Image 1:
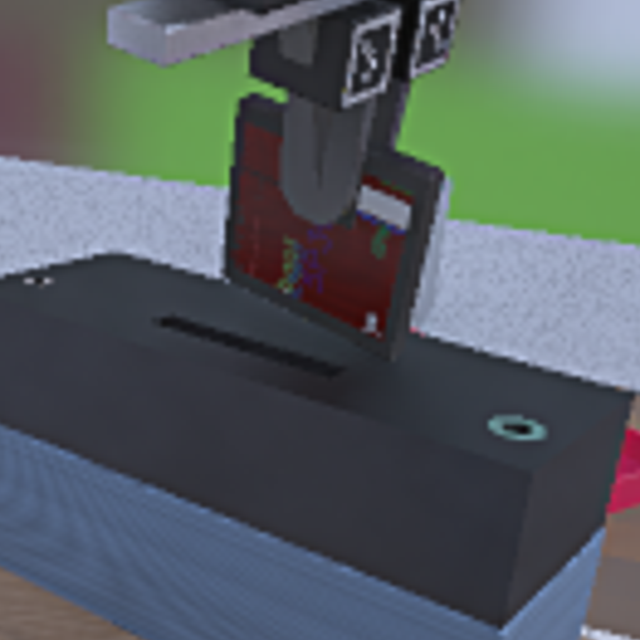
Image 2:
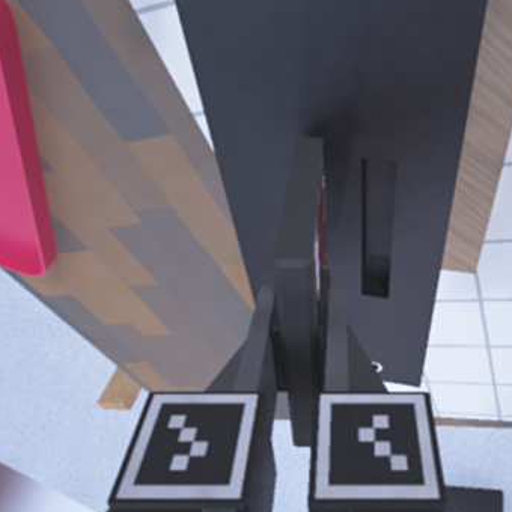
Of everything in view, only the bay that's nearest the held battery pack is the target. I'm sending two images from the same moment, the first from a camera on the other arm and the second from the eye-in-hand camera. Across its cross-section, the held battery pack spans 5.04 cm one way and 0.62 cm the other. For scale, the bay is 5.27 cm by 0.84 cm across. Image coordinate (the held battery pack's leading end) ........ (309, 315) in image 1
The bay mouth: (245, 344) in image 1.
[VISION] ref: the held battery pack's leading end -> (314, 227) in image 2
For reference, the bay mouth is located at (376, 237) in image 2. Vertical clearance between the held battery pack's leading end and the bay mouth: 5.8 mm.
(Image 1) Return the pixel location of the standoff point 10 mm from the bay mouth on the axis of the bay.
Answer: (248, 303)
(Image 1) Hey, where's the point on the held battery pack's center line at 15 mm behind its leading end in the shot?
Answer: (317, 260)
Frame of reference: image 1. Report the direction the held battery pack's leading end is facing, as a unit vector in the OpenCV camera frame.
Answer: [-0.12, 0.76, 0.64]
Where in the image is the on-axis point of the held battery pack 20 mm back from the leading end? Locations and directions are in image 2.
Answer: (309, 277)
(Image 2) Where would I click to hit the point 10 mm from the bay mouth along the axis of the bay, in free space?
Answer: (370, 265)
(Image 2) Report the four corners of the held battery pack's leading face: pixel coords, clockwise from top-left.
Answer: (301, 140), (319, 140), (324, 297), (310, 297)
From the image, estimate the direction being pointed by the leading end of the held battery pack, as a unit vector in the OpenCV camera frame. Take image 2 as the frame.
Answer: [0.00, -0.59, 0.81]
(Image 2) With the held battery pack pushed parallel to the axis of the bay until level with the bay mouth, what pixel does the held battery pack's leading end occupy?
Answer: (319, 212)
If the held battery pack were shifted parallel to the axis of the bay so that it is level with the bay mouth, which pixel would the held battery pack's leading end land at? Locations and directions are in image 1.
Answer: (306, 338)
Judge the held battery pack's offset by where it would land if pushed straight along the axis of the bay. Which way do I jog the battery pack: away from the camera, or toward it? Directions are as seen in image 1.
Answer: toward
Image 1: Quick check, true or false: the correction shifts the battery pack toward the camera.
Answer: True
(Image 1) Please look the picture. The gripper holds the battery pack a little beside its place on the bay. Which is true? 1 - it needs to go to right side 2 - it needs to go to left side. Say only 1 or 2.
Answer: 2
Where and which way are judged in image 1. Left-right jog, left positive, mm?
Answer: 14.5 mm
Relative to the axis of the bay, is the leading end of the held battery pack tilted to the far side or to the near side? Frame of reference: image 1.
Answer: Far side
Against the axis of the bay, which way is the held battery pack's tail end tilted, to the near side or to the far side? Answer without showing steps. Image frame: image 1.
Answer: Near side
